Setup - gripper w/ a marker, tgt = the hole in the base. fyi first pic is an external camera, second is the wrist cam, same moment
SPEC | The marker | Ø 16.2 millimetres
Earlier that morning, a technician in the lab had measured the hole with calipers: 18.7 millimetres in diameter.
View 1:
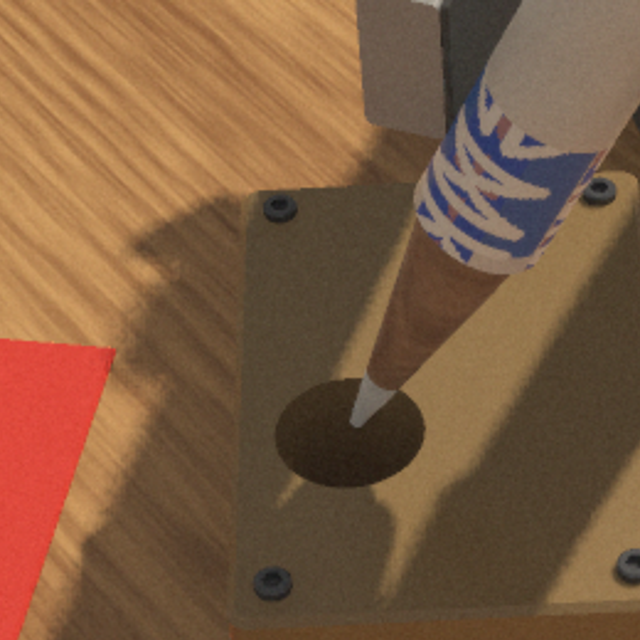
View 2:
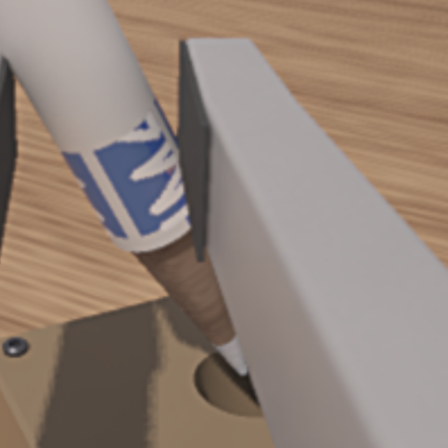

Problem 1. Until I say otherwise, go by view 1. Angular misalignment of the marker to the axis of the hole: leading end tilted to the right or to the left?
Left

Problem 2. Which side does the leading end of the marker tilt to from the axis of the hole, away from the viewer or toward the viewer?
Away

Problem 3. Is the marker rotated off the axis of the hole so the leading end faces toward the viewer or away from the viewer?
Away

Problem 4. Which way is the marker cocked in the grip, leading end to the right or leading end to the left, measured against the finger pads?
Left

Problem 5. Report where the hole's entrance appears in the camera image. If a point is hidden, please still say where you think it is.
(349, 432)

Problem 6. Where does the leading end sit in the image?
(356, 422)

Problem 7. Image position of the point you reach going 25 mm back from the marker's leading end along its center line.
(437, 288)

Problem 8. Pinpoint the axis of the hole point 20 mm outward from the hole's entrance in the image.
(338, 314)

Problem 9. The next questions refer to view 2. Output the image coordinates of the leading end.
(242, 370)

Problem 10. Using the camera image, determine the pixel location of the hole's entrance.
(248, 380)

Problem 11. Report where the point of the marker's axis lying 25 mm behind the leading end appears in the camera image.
(186, 267)

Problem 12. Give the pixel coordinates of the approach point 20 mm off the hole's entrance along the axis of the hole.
(253, 279)

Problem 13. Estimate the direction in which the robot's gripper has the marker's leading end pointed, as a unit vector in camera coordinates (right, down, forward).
[0.42, 0.79, 0.44]

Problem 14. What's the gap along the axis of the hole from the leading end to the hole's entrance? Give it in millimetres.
2.0 mm

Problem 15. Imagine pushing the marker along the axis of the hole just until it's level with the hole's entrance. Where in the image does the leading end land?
(242, 380)

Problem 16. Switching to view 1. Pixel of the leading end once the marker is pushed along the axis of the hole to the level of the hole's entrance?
(357, 434)

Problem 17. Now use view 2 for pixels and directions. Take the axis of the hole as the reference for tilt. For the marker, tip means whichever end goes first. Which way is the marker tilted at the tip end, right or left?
Right

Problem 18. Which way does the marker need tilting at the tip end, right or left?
Left
